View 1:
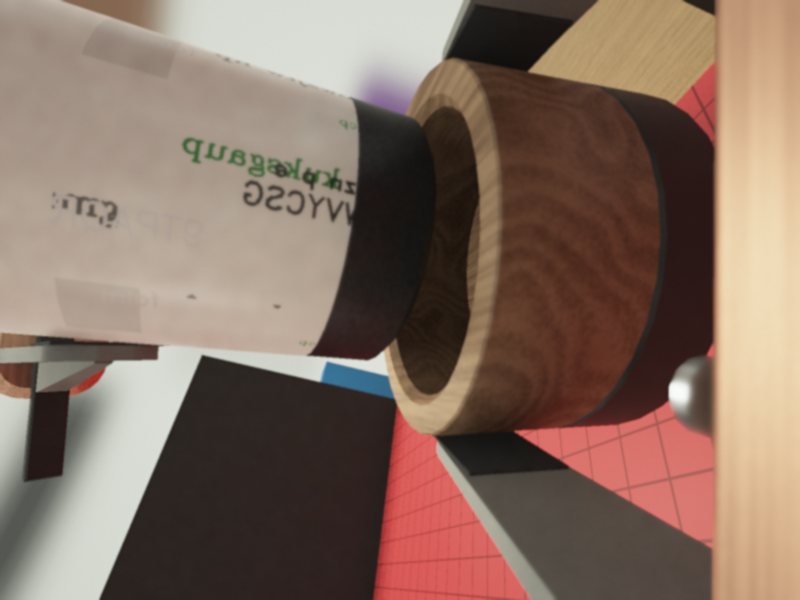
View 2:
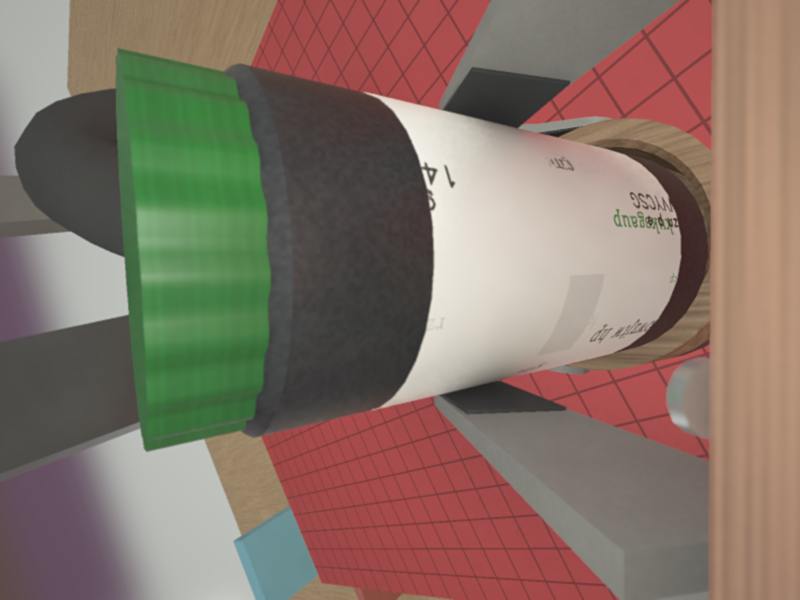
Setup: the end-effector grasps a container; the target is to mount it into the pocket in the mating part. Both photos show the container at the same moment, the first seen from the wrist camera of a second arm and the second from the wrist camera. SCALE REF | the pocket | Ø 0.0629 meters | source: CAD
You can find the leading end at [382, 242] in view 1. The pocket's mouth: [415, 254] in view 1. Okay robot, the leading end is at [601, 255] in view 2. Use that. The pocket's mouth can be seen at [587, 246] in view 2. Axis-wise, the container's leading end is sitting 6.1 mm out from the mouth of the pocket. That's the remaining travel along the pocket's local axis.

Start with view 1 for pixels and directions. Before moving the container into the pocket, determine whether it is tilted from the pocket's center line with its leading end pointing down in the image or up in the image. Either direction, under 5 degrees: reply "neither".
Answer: down
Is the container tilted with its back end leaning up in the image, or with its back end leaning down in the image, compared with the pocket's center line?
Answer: up
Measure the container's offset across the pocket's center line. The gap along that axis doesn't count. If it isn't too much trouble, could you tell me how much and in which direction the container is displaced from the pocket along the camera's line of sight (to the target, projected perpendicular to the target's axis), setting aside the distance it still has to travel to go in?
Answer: 7.6 mm away from the camera
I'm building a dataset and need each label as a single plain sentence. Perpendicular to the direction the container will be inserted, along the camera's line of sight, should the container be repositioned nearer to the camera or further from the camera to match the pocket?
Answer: It should be repositioned nearer to the camera.
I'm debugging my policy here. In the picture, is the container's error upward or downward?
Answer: Upward
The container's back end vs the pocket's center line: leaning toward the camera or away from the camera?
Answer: toward
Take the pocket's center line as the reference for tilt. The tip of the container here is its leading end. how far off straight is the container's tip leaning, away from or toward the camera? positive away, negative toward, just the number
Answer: +7.4°
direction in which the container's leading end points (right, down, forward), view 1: [0.91, 0.13, 0.39]
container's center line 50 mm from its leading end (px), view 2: [479, 256]
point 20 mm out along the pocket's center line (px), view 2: [557, 238]
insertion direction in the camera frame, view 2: [0.74, 0.02, 0.68]
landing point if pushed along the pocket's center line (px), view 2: [609, 257]
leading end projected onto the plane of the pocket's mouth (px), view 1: [407, 244]
